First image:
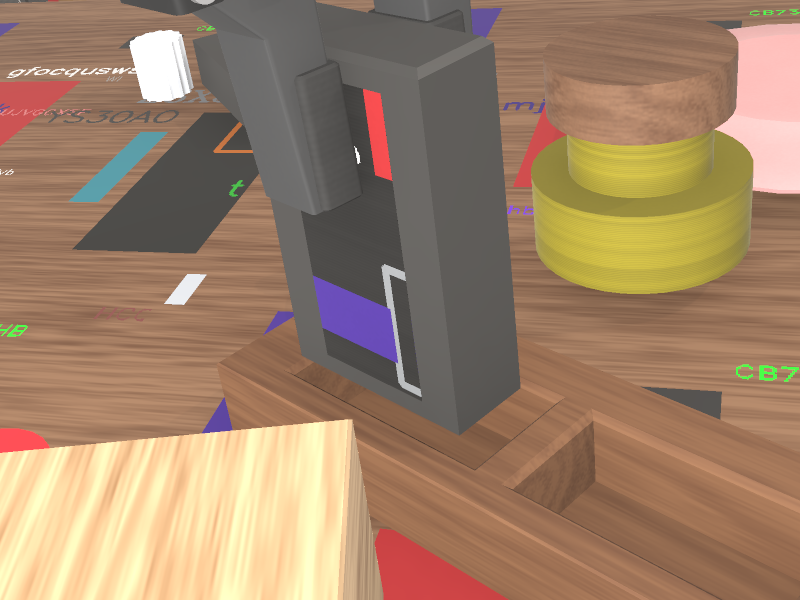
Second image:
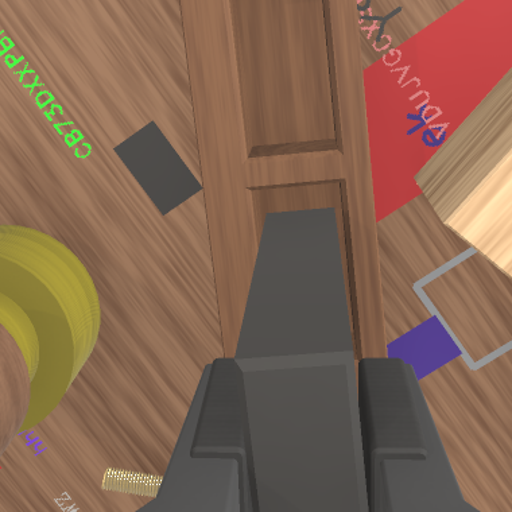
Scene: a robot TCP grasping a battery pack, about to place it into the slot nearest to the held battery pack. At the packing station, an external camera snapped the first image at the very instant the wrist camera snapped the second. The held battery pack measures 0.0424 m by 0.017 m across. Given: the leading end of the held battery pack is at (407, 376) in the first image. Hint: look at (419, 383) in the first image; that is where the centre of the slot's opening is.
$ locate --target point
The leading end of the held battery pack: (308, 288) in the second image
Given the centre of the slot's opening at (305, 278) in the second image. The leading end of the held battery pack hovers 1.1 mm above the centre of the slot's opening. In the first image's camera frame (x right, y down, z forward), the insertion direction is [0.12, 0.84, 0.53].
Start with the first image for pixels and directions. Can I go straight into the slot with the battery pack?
Yes. It's lined up and straight, so push it straight in.

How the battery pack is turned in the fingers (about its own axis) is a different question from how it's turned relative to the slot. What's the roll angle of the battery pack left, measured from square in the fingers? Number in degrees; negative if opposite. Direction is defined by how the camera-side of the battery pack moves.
-5
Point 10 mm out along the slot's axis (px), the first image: (413, 340)
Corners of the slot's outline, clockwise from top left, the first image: (293, 369), (374, 317), (555, 398), (474, 463)
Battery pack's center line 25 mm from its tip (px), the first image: (392, 265)
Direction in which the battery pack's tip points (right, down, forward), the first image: [0.12, 0.84, 0.53]
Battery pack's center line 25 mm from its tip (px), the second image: (308, 339)
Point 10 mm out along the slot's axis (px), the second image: (304, 296)
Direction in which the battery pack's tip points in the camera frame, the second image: [0.05, -0.14, 0.99]
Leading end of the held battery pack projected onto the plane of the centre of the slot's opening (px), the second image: (308, 286)
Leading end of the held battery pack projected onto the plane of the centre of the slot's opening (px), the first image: (408, 381)

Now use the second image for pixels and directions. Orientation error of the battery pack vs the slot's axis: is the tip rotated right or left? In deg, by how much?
0 deg
